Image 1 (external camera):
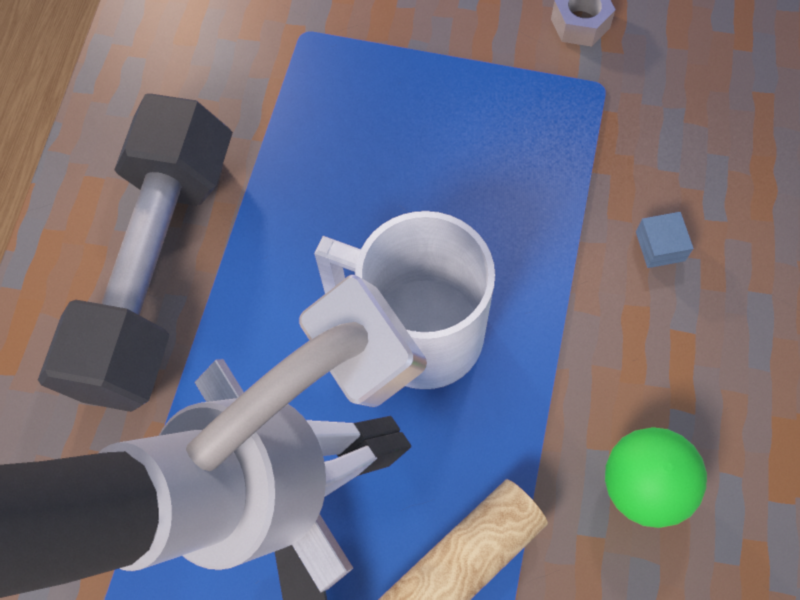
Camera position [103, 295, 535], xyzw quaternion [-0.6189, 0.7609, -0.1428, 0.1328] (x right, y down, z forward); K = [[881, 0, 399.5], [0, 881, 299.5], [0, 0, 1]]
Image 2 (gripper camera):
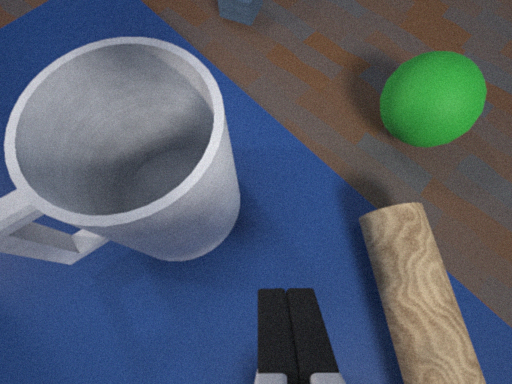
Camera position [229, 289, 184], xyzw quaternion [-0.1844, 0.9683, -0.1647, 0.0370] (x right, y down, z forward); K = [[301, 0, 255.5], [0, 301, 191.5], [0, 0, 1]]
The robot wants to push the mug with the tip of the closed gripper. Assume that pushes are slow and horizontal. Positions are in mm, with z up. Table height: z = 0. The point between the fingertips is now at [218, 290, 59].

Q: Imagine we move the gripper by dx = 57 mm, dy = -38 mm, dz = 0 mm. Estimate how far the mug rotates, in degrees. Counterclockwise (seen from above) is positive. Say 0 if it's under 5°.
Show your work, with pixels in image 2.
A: The push goes from [285, 310] to [195, 176].
In image 2, it goes mostly up.
The center of mass is at [151, 183]. Projected to the push's height, it's at [137, 168].
The push's line passes right of the center of mass.
Pushing up, right of the center of mass, turns it counterclockwise.
Answer: 18
